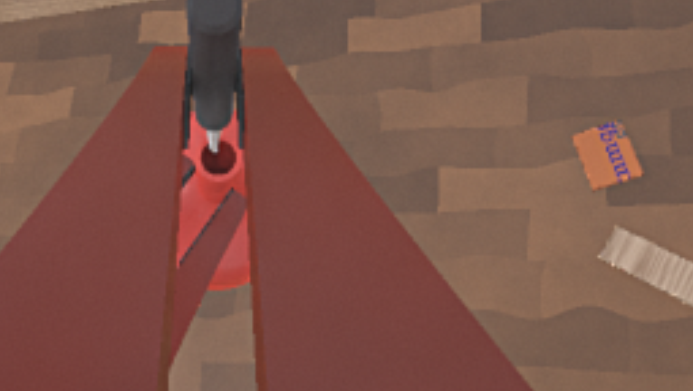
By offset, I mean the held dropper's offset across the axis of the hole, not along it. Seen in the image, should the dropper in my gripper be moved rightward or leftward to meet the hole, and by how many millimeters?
Rightward, 1.3 mm
